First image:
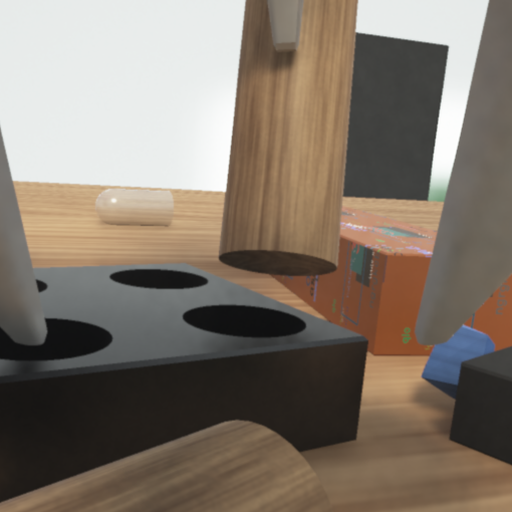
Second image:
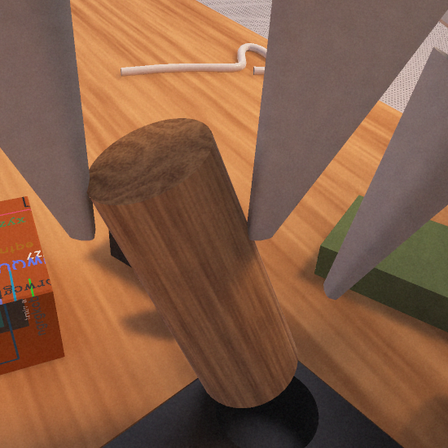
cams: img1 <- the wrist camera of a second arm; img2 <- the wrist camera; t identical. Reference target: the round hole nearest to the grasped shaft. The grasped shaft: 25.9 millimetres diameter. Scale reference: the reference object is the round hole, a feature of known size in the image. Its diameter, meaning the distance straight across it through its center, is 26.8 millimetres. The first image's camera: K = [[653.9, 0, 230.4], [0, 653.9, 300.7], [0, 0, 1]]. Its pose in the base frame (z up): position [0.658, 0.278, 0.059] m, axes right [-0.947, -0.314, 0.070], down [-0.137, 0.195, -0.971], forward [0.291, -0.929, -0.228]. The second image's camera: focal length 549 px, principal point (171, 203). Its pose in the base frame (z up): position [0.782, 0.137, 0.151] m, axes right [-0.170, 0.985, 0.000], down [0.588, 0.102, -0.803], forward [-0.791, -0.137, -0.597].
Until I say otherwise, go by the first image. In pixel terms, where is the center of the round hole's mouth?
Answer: (244, 319)

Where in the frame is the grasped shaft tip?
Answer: (277, 264)

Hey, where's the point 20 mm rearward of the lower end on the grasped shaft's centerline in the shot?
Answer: (285, 176)

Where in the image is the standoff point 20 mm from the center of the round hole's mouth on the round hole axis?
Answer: (251, 227)

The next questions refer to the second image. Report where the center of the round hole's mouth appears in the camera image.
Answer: (266, 408)

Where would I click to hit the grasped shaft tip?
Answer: (247, 361)

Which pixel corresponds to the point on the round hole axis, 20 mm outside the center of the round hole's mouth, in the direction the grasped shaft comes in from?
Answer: (274, 359)

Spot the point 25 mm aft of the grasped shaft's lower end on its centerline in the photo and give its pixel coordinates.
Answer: (216, 299)

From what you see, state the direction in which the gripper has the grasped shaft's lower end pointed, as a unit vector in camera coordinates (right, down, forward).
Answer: [0.36, 0.74, 0.57]

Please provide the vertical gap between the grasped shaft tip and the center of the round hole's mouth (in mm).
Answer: 11.9

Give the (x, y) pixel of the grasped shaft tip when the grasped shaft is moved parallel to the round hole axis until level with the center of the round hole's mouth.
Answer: (243, 389)

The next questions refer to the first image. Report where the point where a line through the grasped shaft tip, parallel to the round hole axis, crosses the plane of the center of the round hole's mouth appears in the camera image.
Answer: (272, 316)

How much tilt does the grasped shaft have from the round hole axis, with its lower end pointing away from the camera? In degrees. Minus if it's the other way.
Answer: -21

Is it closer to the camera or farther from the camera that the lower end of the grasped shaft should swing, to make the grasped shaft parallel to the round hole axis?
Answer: Farther

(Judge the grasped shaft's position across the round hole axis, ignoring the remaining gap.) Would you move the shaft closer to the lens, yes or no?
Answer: Yes

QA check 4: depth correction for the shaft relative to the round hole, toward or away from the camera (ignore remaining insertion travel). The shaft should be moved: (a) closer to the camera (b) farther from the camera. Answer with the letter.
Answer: a

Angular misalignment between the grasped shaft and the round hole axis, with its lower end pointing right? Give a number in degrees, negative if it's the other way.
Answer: -1

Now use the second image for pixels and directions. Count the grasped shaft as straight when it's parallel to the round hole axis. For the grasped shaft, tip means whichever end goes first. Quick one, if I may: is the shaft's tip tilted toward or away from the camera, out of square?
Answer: Away
